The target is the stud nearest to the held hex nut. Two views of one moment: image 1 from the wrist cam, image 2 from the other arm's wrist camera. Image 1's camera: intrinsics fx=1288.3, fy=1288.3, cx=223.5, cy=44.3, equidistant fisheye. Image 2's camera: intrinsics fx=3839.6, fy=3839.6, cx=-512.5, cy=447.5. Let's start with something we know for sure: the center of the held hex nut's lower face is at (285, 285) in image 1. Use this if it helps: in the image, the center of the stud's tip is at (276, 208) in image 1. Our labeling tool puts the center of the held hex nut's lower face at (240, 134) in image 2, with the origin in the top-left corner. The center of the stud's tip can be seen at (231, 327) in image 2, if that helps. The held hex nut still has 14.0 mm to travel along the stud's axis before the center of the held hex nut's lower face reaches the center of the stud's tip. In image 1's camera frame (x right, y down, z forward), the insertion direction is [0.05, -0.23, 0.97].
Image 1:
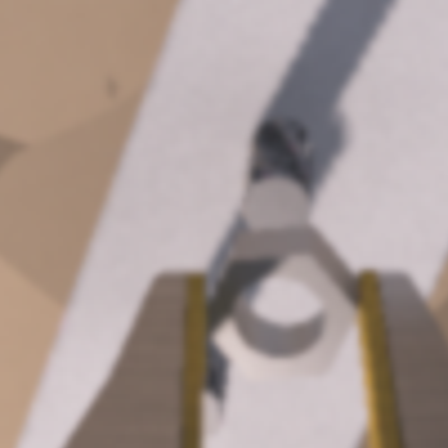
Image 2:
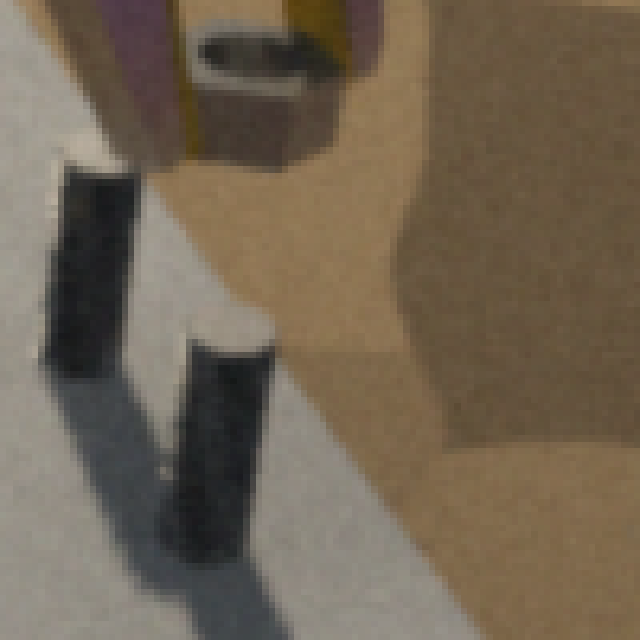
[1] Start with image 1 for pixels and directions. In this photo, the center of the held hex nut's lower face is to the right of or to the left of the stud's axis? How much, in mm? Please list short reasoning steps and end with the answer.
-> Leading end at (285, 285), stud at (276, 208)
Gap along the axis ≈ 14.0 mm
Pushed straight on, it lands at (286, 216)
Its miss has a component of 10.3 px to the right
Scale that way ≈ 12.06 px/mm
Offset = 10.3 / 12.06 = 0.9 mm
Final answer: 0.9 mm right
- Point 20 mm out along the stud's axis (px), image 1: (272, 311)
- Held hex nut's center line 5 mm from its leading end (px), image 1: (279, 318)
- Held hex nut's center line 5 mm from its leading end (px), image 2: (252, 58)
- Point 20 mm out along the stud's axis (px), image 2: (271, 48)
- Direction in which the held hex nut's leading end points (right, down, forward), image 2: [-0.03, 0.85, 0.52]
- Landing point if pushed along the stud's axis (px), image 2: (213, 326)
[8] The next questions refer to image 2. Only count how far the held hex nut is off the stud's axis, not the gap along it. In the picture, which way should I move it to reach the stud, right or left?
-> right
